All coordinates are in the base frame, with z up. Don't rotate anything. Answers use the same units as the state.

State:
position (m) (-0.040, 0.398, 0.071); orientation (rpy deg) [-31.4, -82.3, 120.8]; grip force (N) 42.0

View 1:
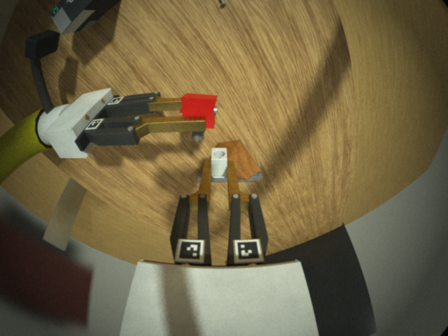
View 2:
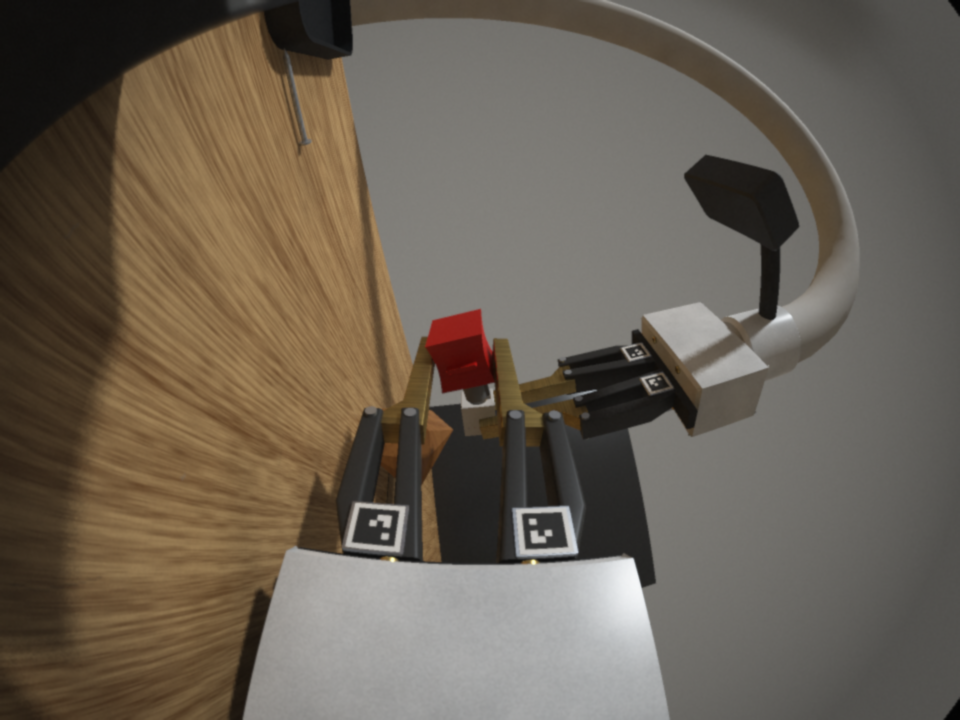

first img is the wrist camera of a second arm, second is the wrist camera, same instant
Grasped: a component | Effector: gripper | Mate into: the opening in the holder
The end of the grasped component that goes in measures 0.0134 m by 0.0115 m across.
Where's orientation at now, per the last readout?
[-31.4, -82.3, 120.8]
